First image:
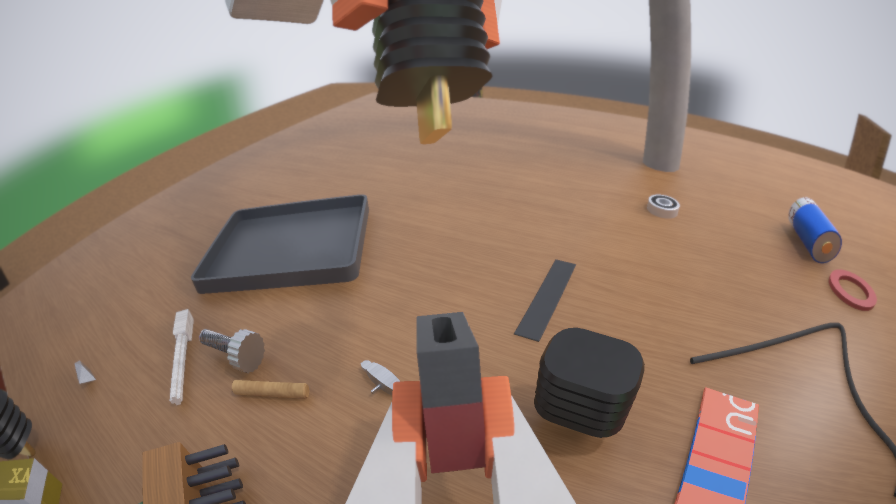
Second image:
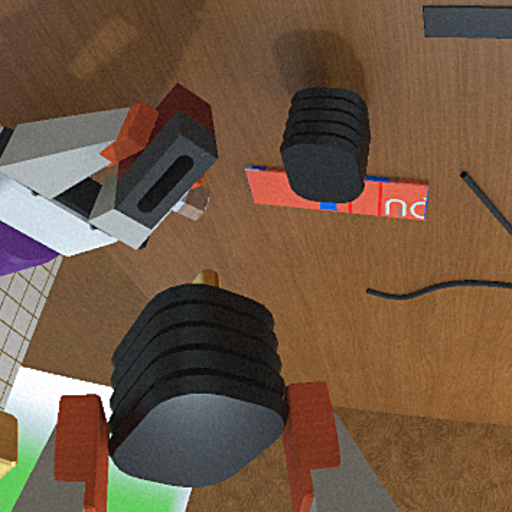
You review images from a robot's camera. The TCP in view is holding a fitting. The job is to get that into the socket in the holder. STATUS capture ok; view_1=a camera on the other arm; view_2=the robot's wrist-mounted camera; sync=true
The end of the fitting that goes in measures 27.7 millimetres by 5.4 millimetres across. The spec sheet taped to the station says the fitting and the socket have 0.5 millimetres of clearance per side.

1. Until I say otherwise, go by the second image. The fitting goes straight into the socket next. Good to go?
No. Twist the fitting 9.9° clockwise, as seen from its rear end. Move the fitting 6.0 mm left and 3.0 mm away from the camera. Then push it straight in.

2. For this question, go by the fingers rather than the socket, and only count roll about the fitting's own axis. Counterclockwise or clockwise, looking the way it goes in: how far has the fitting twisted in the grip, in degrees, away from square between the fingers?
clockwise, 30.1 degrees
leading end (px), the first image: [434, 137]
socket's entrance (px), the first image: [443, 328]
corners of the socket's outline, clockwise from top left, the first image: [431, 318], [450, 316], [457, 341], [434, 343]
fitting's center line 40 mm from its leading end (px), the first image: [424, 21]
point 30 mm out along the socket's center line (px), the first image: [434, 230]
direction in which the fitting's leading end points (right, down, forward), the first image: [0.09, 0.99, 0.10]
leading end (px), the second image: [188, 301]
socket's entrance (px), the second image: [164, 184]
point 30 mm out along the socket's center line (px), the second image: [165, 241]
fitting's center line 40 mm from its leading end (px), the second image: [195, 429]
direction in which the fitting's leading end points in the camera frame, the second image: [-0.03, -0.64, 0.77]
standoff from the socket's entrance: 58.6 mm
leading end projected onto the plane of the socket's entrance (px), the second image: [182, 177]
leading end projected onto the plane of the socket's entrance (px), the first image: [450, 322]
